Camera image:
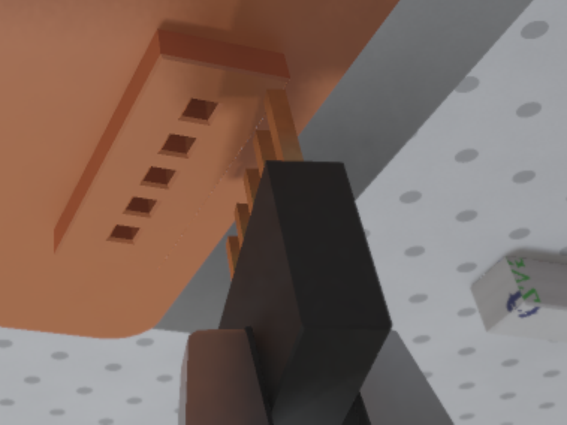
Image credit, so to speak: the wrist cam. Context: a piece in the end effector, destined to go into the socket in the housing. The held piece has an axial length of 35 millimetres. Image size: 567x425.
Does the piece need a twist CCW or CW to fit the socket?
It needs a 14° twist CW.
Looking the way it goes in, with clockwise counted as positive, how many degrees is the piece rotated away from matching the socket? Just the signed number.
-14
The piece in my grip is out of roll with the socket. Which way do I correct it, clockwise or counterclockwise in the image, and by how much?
Clockwise, by 14°.
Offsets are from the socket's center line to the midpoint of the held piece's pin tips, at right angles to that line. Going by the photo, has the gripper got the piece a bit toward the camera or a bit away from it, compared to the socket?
A bit toward the camera, 3.5 mm.
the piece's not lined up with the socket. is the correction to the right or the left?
to the left
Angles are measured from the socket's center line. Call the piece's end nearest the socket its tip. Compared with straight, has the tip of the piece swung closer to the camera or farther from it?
farther
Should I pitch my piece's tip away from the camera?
No.
